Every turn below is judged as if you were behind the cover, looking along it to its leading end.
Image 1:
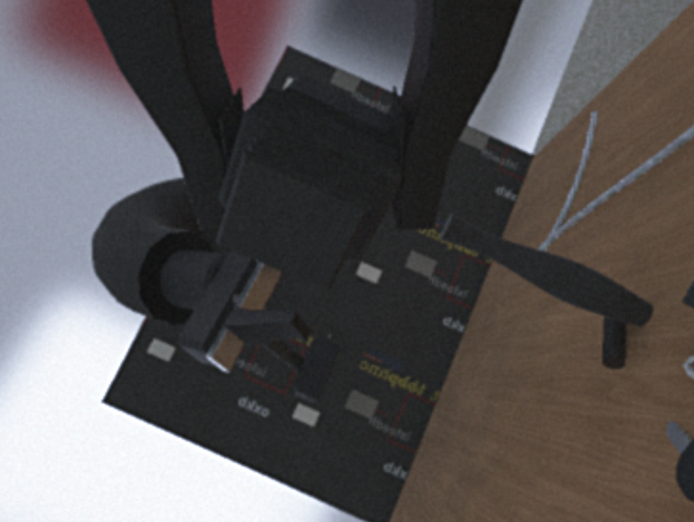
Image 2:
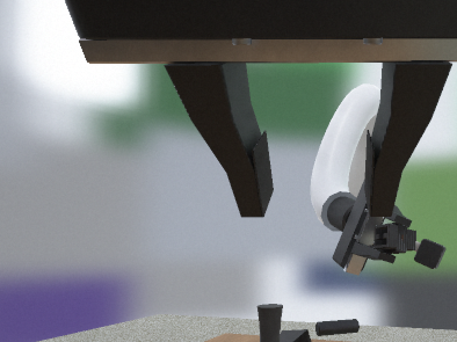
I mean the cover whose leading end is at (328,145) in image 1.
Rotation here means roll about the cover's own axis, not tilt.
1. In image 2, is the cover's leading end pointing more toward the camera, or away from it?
Toward
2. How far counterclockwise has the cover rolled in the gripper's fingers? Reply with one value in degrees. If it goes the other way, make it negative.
-23.0
